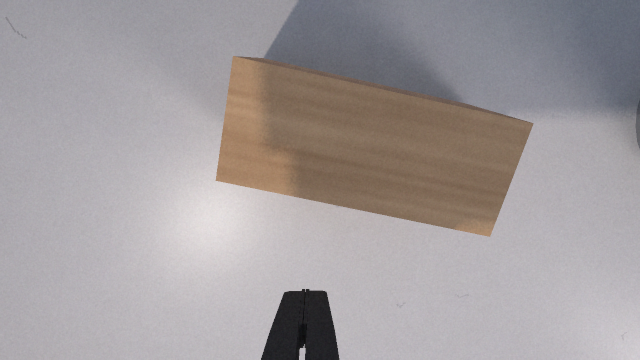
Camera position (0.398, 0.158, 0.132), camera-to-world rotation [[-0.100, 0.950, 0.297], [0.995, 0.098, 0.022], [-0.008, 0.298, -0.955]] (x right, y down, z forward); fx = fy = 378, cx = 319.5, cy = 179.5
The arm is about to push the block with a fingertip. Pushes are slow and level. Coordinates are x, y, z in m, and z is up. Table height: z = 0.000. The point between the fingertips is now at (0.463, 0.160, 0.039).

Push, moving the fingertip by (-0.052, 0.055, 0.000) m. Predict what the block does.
It slides, and turns counterclockwise by about 30° (seen from above).
